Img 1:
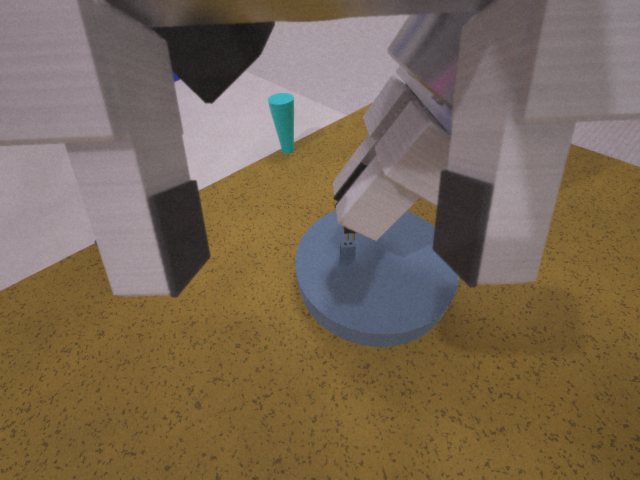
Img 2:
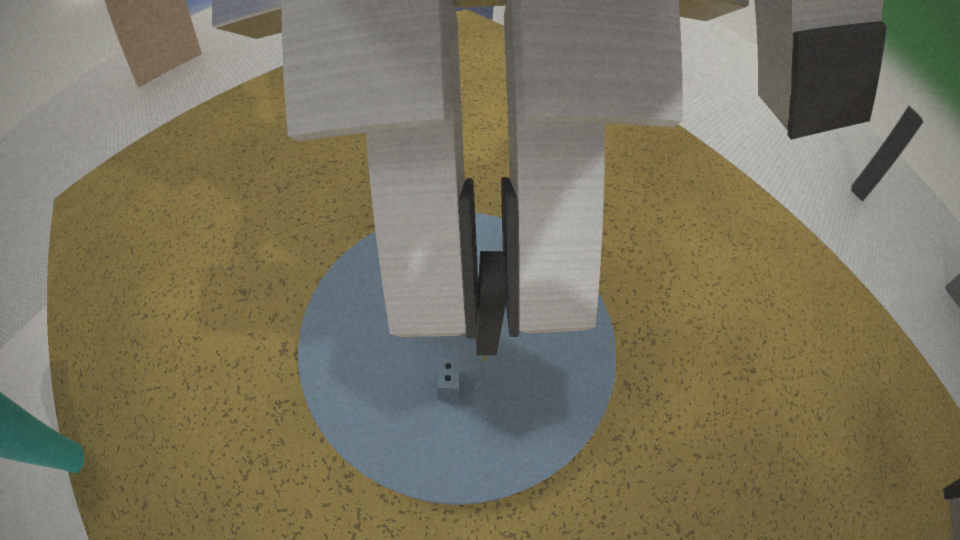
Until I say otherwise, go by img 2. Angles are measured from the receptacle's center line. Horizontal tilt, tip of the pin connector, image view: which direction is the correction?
Left
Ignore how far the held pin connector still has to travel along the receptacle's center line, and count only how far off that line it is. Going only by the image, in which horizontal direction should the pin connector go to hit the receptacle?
Leftward
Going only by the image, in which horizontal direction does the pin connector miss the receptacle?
Rightward
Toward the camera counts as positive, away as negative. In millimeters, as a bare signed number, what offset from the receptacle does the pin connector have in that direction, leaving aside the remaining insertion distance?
-0.8
